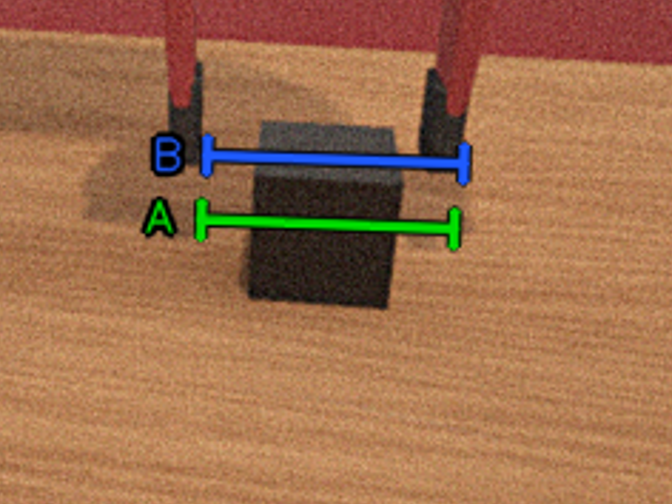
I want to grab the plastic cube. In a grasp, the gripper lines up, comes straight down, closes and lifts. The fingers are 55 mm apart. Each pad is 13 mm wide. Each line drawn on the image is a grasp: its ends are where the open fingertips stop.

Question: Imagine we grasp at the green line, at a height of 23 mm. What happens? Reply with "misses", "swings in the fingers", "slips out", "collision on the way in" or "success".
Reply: success
